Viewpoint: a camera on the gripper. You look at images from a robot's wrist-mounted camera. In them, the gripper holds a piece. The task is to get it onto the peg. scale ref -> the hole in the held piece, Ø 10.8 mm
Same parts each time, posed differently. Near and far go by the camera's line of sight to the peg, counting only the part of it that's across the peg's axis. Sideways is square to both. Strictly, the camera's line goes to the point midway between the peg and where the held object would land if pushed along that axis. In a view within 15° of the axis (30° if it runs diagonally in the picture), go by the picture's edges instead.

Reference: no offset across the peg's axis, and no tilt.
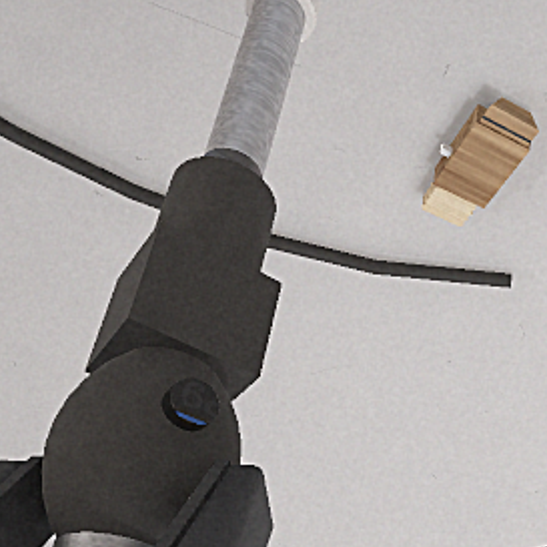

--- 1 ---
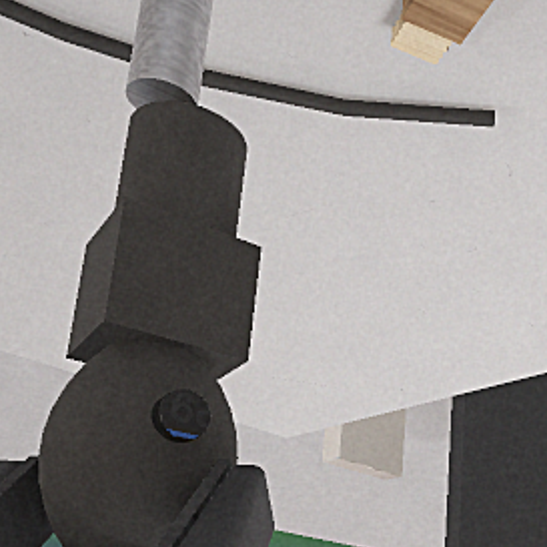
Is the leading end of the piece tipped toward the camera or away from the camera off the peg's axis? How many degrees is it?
0°
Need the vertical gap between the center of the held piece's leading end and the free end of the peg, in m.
0.003 m

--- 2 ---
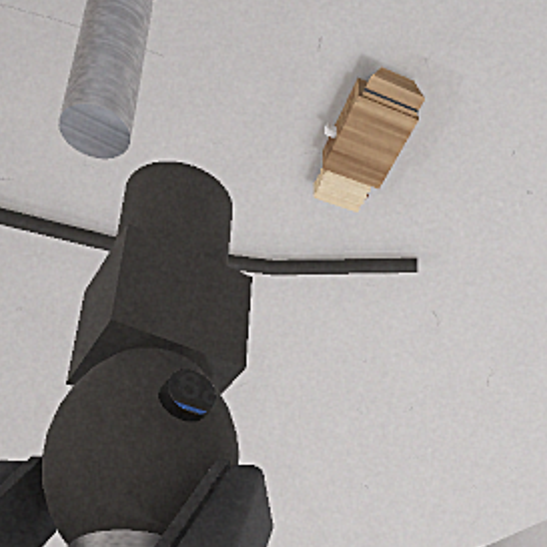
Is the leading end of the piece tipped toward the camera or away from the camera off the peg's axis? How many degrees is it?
0°
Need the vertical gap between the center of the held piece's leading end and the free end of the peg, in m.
0.000 m
